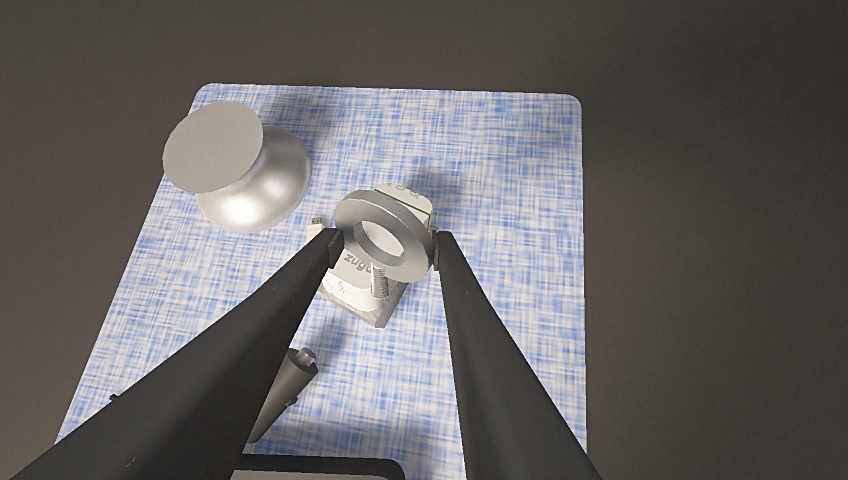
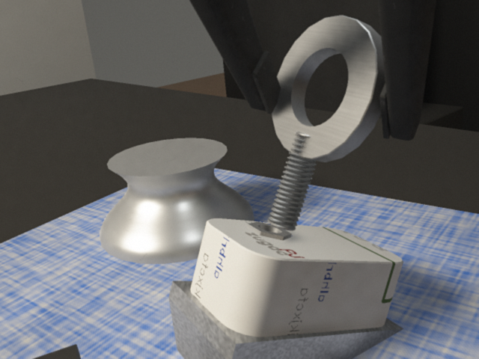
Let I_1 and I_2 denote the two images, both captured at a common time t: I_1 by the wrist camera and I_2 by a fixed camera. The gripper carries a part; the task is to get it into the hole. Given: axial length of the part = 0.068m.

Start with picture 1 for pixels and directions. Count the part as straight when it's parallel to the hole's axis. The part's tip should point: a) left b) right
b

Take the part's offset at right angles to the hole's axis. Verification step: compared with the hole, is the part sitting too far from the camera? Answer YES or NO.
NO

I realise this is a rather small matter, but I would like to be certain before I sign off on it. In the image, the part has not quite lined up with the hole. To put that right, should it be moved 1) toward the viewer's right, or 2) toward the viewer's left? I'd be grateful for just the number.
2

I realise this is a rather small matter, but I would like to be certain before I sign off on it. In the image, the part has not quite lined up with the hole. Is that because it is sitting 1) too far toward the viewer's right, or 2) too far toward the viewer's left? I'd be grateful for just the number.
1
